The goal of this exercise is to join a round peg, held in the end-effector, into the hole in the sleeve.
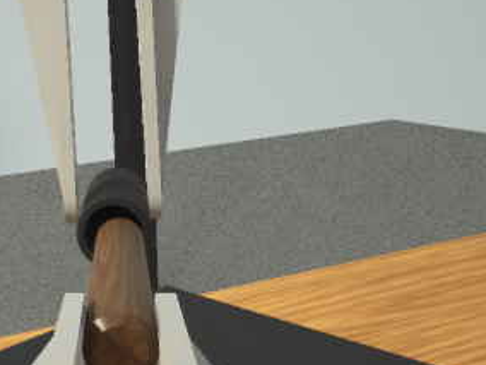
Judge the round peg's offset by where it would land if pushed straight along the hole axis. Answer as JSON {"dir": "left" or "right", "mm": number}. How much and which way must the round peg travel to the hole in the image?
{"dir": "left", "mm": 2.0}
